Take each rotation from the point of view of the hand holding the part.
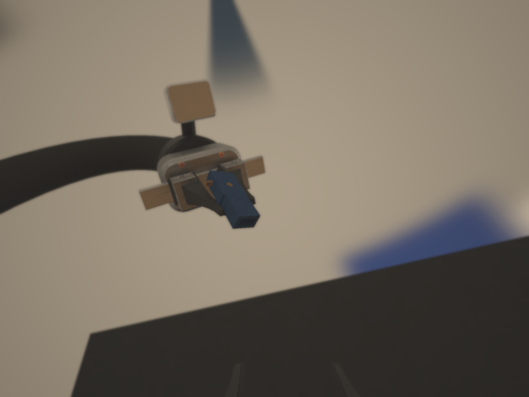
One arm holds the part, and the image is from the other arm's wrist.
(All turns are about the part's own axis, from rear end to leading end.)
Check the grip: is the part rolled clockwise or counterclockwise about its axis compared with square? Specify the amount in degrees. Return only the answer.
25.4° counterclockwise

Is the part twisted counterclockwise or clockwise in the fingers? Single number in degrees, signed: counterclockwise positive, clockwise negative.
25.4
